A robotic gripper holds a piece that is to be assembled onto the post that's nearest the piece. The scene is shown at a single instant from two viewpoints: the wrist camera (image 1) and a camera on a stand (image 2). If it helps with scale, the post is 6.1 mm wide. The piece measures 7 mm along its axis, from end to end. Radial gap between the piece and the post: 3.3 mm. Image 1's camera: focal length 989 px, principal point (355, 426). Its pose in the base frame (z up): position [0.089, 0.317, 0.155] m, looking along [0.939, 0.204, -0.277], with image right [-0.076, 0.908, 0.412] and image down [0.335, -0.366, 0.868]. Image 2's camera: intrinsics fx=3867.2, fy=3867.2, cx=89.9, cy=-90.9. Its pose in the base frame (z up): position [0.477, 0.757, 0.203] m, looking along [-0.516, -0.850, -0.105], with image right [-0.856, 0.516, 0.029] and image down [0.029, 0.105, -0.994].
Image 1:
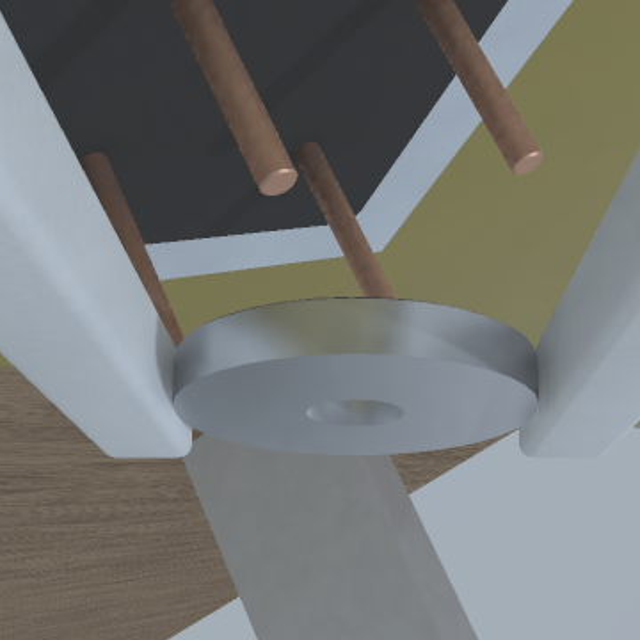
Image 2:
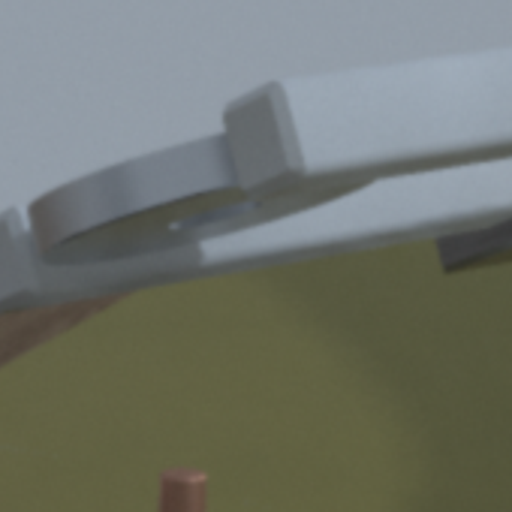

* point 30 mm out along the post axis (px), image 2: (190, 241)
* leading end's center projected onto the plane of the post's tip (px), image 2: (207, 463)
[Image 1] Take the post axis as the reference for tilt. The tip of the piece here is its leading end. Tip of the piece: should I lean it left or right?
Left.
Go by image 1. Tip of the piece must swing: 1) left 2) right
1
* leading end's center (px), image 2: (215, 215)
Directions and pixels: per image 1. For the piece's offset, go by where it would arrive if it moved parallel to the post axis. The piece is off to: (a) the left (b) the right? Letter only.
a
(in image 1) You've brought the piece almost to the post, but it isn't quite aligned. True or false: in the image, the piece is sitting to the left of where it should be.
True
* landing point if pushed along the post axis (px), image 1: (260, 168)
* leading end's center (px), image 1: (355, 364)
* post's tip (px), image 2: (183, 472)
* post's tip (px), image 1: (279, 184)
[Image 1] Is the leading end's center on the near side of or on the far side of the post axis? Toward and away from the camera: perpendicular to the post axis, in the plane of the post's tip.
near side
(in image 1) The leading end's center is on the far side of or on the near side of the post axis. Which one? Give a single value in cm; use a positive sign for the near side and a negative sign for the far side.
0.6
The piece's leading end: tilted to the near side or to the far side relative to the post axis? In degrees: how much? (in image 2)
near side, 18.0°
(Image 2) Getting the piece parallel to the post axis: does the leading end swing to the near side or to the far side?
far side
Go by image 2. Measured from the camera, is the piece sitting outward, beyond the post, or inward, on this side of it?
Outward
